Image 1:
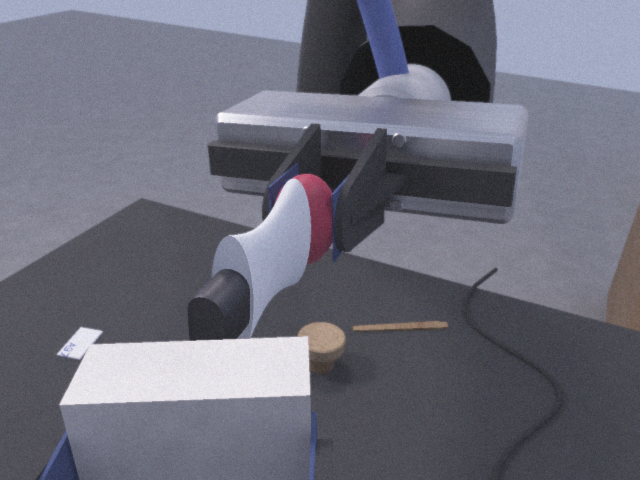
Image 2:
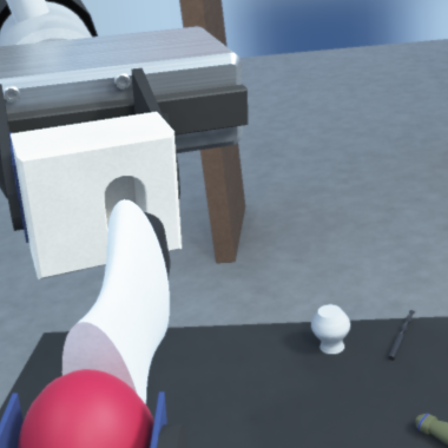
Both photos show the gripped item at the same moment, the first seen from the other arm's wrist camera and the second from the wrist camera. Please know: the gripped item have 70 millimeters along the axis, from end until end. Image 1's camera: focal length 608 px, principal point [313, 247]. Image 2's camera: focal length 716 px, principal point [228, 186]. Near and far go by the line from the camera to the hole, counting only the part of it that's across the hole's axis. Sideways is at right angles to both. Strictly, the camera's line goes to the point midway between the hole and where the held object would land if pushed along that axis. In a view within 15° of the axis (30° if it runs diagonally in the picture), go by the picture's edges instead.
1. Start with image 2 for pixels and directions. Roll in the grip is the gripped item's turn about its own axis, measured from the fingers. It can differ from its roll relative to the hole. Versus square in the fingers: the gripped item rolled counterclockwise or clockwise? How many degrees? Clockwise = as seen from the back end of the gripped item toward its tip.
4.8° counterclockwise
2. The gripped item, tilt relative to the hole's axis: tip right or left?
Right
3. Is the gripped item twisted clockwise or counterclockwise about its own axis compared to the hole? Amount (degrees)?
4.8° counterclockwise
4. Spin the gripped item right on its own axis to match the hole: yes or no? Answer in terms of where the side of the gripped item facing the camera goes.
Yes
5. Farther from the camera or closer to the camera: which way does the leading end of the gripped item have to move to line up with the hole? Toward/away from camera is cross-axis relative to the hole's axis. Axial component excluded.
Farther
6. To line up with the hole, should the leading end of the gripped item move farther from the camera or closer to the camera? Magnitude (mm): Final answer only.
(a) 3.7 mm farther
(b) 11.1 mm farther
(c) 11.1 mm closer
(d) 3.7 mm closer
a
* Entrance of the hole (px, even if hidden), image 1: [183, 419]
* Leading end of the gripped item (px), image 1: [206, 328]
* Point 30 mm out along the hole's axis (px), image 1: [205, 328]
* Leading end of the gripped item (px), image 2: [146, 245]
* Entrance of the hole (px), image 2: [126, 209]
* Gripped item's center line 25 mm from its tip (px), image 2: [129, 314]
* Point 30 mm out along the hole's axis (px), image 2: [160, 270]
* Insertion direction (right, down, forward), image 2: [-0.36, -0.40, 0.85]
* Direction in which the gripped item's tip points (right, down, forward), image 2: [0.02, -0.43, 0.90]
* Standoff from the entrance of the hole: 24.6 mm
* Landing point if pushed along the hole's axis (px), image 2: [120, 197]
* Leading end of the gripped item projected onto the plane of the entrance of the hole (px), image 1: [188, 404]
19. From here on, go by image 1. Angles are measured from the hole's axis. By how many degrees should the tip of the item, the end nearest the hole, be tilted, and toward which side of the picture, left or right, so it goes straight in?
20.8° to the right
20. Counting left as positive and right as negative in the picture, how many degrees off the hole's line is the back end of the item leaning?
-20.8°
